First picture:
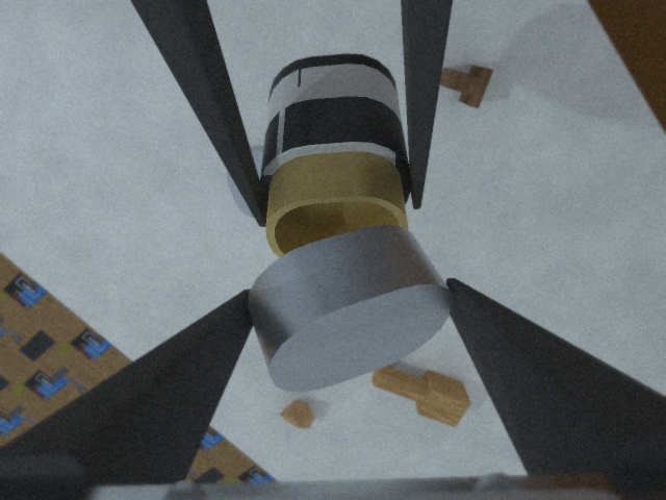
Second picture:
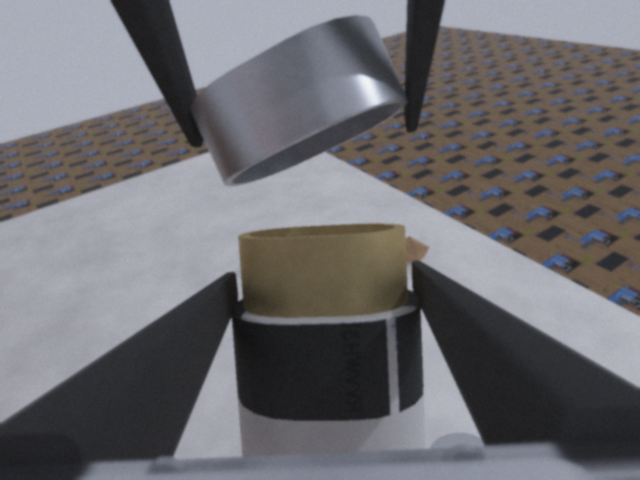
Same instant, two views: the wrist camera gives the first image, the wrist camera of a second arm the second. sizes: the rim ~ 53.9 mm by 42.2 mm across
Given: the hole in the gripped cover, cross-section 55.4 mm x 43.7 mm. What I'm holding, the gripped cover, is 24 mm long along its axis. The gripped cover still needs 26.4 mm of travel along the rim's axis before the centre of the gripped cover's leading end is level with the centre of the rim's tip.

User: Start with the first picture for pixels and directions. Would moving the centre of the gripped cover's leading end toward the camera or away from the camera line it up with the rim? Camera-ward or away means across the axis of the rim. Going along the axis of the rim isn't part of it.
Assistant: away
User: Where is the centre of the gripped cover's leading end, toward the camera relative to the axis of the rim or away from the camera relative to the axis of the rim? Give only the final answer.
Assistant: toward
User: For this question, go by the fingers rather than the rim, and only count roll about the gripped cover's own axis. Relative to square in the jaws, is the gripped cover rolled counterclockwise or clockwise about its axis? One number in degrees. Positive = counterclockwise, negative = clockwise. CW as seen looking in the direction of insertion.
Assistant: -7
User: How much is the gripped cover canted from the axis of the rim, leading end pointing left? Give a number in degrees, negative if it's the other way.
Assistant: 21
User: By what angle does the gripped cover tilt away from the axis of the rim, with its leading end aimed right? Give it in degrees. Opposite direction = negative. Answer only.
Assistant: -21
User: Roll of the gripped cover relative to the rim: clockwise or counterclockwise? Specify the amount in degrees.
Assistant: clockwise, 7°
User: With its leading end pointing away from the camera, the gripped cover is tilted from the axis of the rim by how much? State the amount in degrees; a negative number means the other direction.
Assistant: 1
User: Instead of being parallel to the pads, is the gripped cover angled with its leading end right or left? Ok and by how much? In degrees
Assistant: left, 21°
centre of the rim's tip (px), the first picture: (337, 235)
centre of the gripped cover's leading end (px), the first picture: (335, 281)
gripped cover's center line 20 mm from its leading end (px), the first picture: (359, 331)
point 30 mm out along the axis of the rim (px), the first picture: (338, 303)
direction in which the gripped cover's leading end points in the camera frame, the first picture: [-0.36, -0.72, 0.59]
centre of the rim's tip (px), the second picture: (321, 230)
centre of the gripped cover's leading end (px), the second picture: (315, 146)
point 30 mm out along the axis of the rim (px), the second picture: (316, 137)
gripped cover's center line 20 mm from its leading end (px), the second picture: (289, 85)
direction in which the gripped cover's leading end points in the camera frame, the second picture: [0.41, 0.91, 0.04]
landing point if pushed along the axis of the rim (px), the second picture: (320, 232)
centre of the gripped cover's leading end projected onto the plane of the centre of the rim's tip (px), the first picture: (334, 221)
